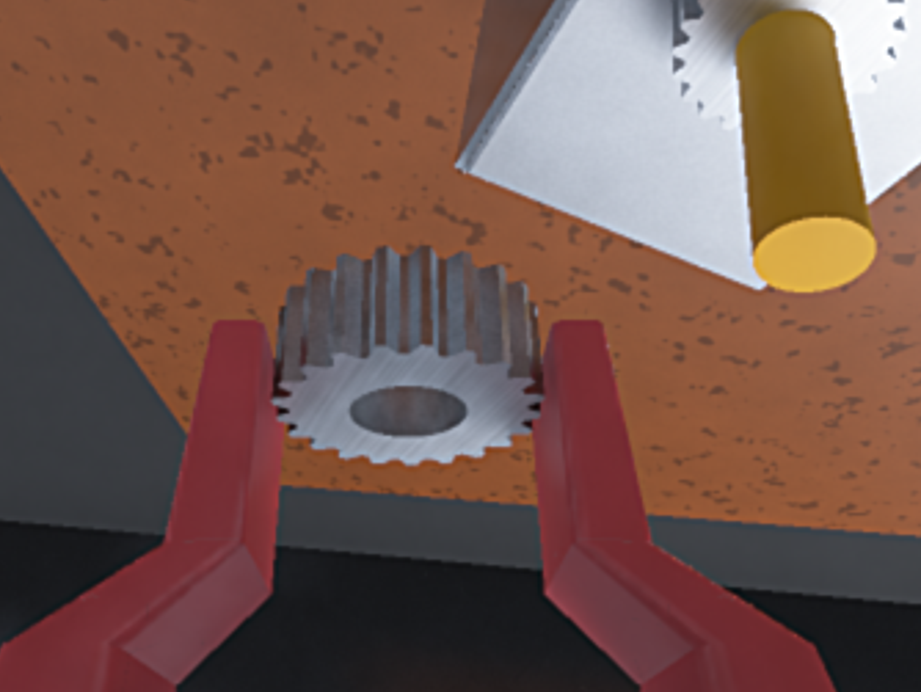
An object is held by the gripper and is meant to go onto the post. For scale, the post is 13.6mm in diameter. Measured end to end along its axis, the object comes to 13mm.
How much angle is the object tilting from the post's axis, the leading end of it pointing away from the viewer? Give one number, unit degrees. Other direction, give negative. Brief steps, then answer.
Leading end at [408, 321]
10 mm back along its center line: [408, 393]
If it were straight, that would be at [395, 389]
The difference has a component of 5.2 px away from the viewer
At about 4.82 px/mm, that's 5.2 / 4.82 = 1.1 mm
Its rear end leans asin(1.1 / 10) = 6° that way, so its leading end points toward the viewer
Final answer: -6
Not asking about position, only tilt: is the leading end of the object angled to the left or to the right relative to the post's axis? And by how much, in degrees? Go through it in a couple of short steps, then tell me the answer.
Leading end at [408, 321]
10 mm back along its center line: [408, 393]
If it were straight, that would be at [395, 389]
The difference has a component of 11.6 px to the right
At about 8.27 px/mm, that's 11.6 / 8.27 = 1.4 mm
Its rear end leans asin(1.4 / 10) = 8° that way, so its leading end points to the left
Final answer: Left, 8°
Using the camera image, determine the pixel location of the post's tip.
[812, 256]
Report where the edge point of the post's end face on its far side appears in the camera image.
[801, 292]
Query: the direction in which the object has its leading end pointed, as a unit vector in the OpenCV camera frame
[0.00, -0.87, 0.49]
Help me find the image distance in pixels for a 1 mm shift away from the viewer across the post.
5.8
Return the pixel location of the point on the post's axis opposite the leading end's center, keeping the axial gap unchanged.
[824, 342]
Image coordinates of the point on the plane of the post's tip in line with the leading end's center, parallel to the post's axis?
[423, 244]
